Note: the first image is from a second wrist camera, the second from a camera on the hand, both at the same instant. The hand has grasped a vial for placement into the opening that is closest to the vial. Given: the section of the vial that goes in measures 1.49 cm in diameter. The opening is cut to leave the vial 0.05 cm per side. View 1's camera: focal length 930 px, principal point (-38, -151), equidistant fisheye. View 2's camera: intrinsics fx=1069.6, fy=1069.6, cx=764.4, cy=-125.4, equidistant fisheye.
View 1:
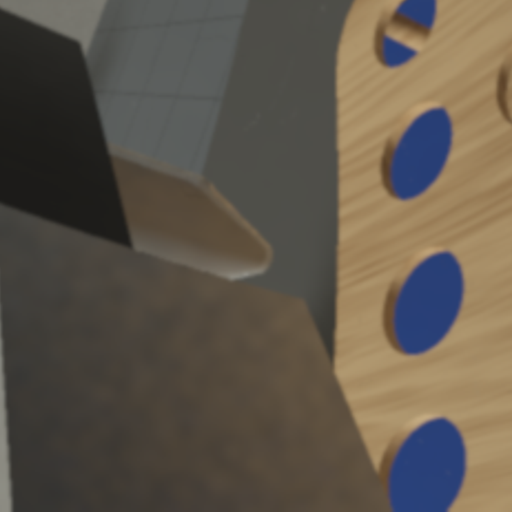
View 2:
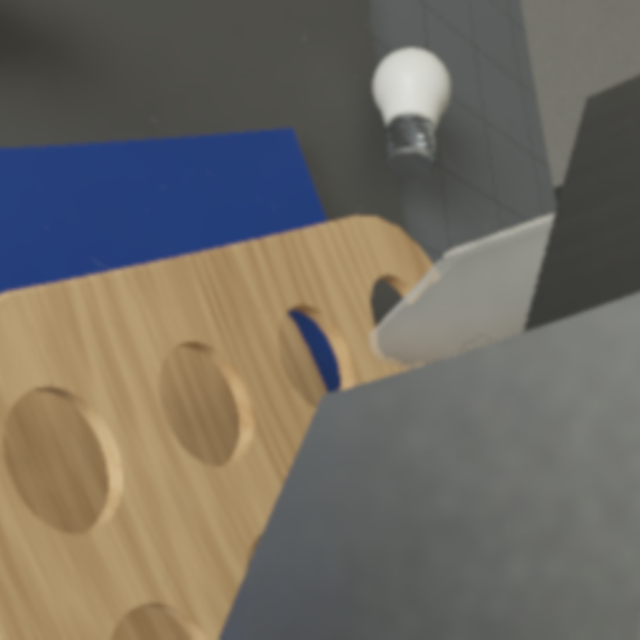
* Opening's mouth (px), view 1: (421, 301)
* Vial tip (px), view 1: (262, 258)
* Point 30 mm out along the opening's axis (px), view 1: (257, 250)
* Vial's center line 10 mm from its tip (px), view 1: (199, 239)
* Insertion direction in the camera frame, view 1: [0.90, 0.43, 0.12]
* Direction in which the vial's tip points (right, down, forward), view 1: [0.89, 0.41, 0.17]
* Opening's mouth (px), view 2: (207, 404)
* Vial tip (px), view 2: (381, 346)
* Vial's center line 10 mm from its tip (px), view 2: (453, 324)
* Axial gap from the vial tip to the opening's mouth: 28.8 mm
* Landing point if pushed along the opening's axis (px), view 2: (203, 403)
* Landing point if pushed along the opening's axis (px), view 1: (420, 306)

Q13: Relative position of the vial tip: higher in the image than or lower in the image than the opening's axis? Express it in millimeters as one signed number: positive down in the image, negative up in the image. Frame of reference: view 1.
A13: 0.7

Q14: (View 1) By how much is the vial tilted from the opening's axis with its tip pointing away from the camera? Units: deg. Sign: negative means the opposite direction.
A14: 3

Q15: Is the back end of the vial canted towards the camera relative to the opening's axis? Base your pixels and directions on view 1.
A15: Yes

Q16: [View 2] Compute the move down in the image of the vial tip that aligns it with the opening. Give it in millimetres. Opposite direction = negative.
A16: 0.3
